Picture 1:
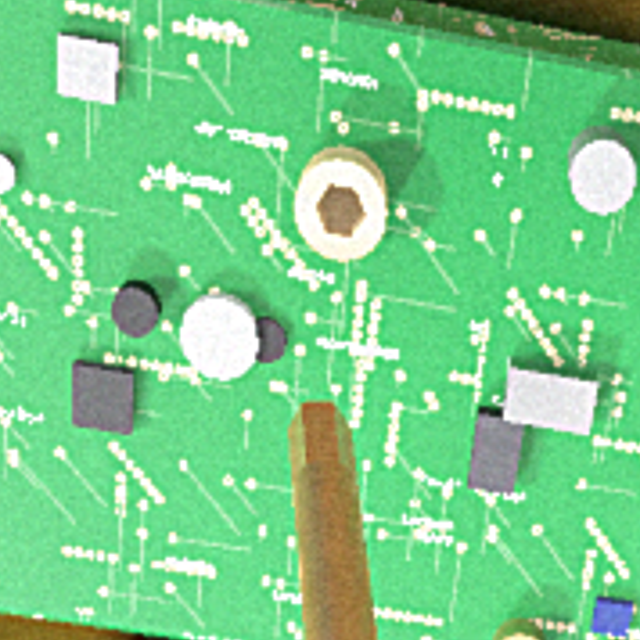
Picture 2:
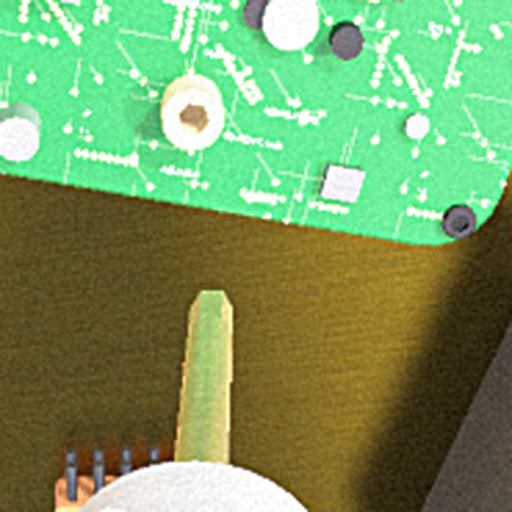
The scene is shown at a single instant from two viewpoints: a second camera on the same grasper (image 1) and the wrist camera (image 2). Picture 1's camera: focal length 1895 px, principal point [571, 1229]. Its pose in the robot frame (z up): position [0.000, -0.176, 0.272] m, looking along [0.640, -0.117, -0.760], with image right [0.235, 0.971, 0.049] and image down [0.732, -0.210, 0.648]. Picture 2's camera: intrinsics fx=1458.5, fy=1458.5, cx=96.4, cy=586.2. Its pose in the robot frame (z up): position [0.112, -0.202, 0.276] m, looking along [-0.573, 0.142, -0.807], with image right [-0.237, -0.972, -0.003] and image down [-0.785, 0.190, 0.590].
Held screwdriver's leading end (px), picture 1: [319, 426]
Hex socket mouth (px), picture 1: [340, 211]
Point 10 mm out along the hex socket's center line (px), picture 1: [336, 236]
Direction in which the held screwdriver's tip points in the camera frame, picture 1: [-0.14, -0.73, 0.67]
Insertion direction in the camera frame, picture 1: [-0.05, -0.65, 0.76]
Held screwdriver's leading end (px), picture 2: [211, 307]
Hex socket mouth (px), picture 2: [193, 119]
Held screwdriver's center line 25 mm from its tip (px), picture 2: [206, 389]
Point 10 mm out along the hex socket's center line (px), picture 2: [196, 142]
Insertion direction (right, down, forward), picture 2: [0.00, -0.59, 0.81]
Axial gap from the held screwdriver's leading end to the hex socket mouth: 64.0 mm
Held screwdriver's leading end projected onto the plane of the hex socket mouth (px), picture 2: [185, 116]
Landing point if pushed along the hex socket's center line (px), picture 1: [353, 215]
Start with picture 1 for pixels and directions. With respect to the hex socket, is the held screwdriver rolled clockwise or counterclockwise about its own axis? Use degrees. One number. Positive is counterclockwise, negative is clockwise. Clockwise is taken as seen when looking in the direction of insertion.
11
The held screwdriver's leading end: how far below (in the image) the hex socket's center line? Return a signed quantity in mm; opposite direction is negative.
0.4
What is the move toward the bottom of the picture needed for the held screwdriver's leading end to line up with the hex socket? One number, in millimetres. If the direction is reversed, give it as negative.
-0.4
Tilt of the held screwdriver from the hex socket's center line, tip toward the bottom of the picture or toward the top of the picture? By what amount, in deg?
7 degrees up
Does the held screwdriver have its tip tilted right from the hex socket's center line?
No
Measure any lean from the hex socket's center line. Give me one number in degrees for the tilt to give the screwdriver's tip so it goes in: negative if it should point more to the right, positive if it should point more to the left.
-5°
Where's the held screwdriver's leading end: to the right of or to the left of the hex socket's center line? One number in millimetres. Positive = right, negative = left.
1.2
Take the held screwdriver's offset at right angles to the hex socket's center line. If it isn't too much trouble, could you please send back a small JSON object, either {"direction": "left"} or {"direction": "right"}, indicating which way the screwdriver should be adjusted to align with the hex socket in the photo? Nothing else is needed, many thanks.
{"direction": "left"}
